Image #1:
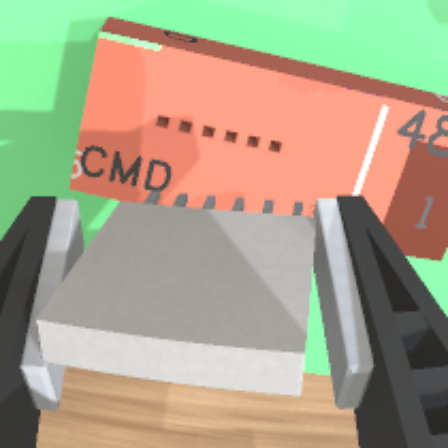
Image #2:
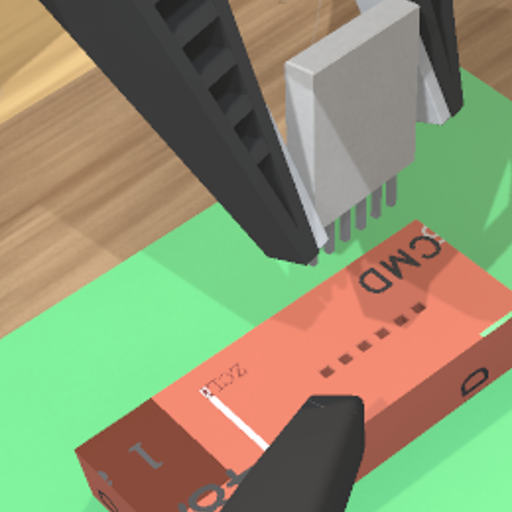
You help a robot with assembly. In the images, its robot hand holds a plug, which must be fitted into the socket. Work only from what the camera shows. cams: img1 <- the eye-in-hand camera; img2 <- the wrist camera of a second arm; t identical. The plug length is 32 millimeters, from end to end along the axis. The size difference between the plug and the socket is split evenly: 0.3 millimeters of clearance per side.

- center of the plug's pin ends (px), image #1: (225, 200)
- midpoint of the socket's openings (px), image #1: (219, 134)
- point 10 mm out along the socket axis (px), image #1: (222, 161)
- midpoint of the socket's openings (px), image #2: (373, 338)
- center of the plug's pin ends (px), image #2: (352, 233)
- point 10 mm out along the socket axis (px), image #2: (364, 292)
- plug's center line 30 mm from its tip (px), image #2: (354, 43)
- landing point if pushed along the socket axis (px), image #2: (373, 339)
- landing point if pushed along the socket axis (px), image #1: (219, 134)
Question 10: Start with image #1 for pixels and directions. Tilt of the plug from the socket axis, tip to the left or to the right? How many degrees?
right, 11 degrees
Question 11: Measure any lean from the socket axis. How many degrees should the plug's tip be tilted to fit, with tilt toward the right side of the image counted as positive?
-11°
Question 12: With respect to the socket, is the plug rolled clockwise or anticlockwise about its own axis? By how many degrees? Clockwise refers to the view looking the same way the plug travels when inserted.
anticlockwise, 14 degrees
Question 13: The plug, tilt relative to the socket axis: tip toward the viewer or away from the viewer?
away
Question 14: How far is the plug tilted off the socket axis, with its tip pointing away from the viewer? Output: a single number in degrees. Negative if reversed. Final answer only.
3
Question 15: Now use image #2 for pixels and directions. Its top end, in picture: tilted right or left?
right
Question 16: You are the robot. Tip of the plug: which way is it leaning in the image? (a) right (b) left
b
